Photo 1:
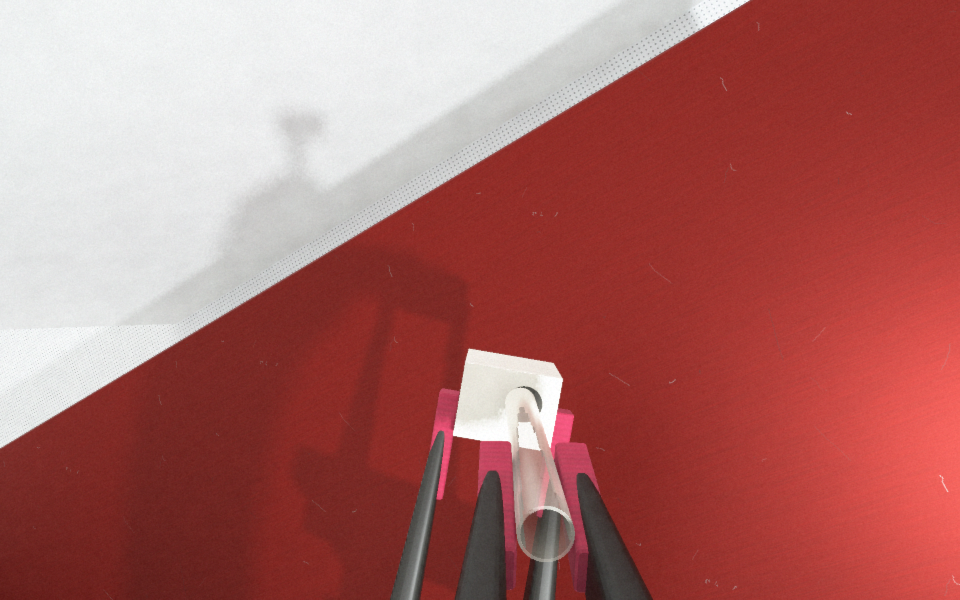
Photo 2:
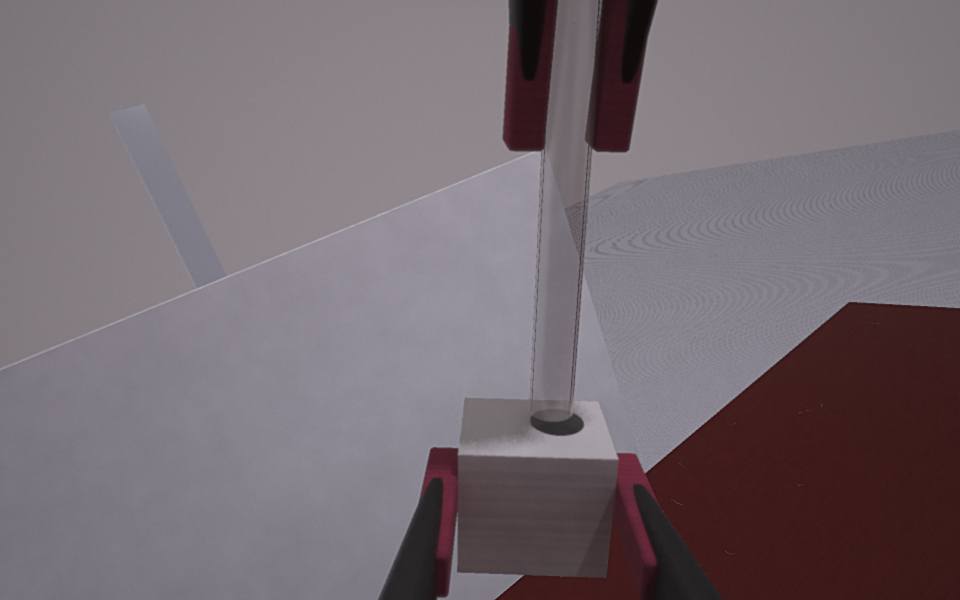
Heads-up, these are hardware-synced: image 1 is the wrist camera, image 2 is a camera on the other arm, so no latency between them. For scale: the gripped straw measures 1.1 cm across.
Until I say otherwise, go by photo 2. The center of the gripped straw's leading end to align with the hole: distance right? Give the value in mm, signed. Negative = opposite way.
1.8
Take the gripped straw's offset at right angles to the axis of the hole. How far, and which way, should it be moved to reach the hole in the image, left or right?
1.8 mm right
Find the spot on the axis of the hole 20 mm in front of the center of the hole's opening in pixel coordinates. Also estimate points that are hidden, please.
x=561, y=347
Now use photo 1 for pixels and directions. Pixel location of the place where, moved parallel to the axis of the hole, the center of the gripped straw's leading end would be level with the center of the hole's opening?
x=520, y=401
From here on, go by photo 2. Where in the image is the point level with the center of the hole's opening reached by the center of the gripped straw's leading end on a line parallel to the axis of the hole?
x=549, y=419
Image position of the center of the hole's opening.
x=556, y=421
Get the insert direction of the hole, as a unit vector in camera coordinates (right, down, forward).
[-0.02, 0.95, 0.31]
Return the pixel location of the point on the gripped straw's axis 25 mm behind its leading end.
x=556, y=316
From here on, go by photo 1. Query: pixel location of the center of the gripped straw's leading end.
x=520, y=402
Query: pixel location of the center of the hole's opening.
x=524, y=404
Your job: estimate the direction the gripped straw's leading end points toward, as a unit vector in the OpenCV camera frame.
[0.02, -0.07, 1.00]
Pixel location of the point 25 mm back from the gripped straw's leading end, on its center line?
x=524, y=421
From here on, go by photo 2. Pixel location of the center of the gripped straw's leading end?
x=550, y=410
